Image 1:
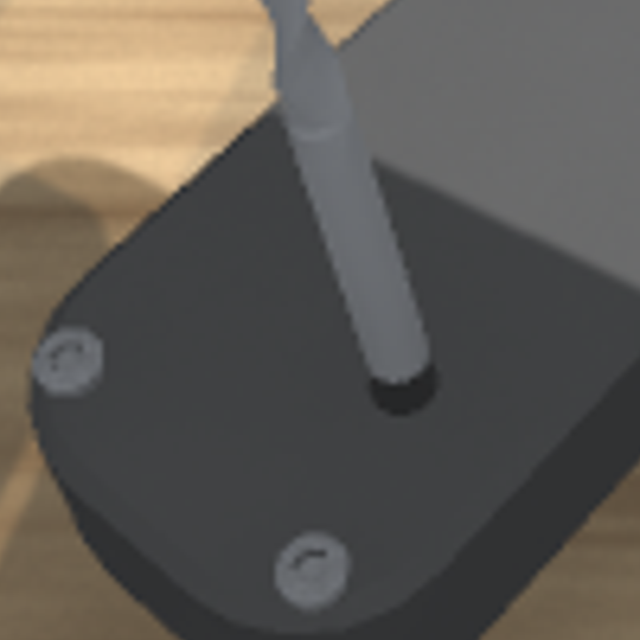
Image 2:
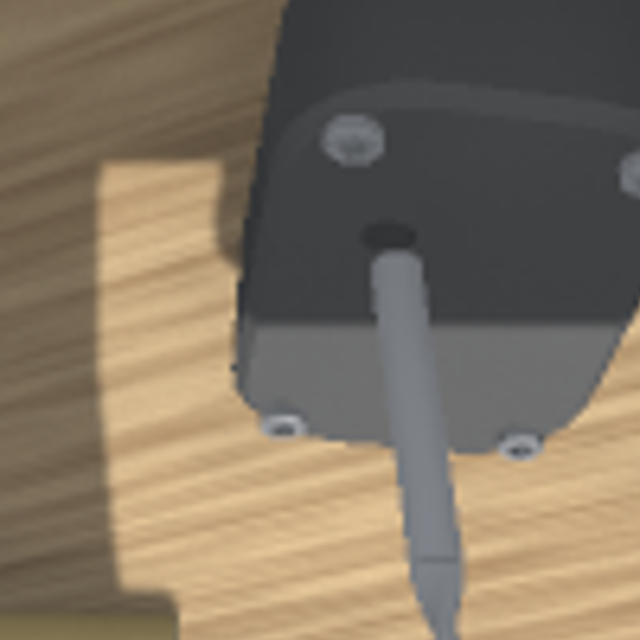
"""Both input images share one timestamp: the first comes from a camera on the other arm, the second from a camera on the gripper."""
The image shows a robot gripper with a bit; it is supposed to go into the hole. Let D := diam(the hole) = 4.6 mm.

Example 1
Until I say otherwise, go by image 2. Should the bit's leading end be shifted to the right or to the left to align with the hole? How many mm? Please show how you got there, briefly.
Leading end at (394, 261), hole at (388, 237)
Gap along the axis ≈ 1.9 mm
Pushed straight in, it lands at (395, 242)
Its miss has a component of 6.6 px to the right
Scale that way ≈ 12.34 px/mm
Offset = 6.6 / 12.34 = 0.5 mm
Final answer: Left, 0.5 mm
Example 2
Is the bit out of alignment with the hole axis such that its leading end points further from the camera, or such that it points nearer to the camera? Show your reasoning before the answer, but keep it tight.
If it were straight, the bit would be seen about 56° from end-on
It's seen about 59° from end-on
Its tail end leans 59 - 56 = 3° further from the camera, so its leading end points nearer to the camera
Final answer: Nearer
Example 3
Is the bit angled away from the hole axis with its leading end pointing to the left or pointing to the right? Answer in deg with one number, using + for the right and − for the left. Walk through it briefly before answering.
Leading end at (394, 261)
30 mm back along its center line: (443, 617)
If it were straight, that would be at (390, 612)
The difference has a component of 54.1 px to the right
At about 14.05 px/mm, that's 54.1 / 14.05 = 3.9 mm
Its tail end leans asin(3.9 / 30) = 7° that way, so its leading end points to the left
Final answer: -7
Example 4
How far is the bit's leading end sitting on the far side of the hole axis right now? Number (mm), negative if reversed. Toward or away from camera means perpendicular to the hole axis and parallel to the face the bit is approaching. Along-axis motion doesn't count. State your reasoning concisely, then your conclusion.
Image 2: leading end at (394, 261), hole at (388, 237)
Image 1: leading end at (399, 359), hole at (403, 383)
Let g be the gap along the axis, d the offset away from image 2's camera, and s the offset to the right in image 2
s ≈ 0.5 mm
In image 2 it looks 1.9 mm out along the axis: 0.82 g + 0.57 d = 1.9
In image 1 it looks 0.1 mm across the axis (right is positive): 0.73 d - 0.69 s = 0.1
Solving: g = 1.9 mm, d = 0.6 mm
Final answer: 0.6
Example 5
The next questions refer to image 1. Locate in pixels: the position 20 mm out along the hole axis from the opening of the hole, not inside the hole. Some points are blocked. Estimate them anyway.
(367, 227)
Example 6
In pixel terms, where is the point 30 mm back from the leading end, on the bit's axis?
(302, 64)
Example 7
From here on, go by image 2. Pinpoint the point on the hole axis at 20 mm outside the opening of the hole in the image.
(385, 458)
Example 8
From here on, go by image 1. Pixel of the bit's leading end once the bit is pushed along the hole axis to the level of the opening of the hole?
(402, 372)
